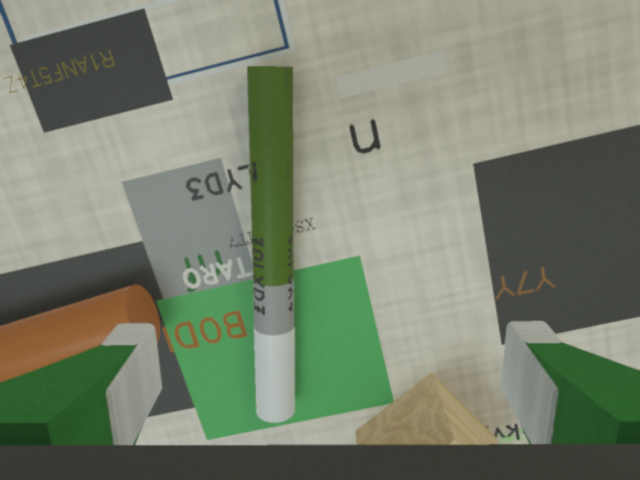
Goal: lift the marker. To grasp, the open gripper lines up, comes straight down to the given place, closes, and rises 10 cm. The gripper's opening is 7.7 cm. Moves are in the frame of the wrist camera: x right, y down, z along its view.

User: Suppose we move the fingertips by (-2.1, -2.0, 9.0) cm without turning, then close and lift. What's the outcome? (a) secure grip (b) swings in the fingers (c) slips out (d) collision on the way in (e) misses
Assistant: a
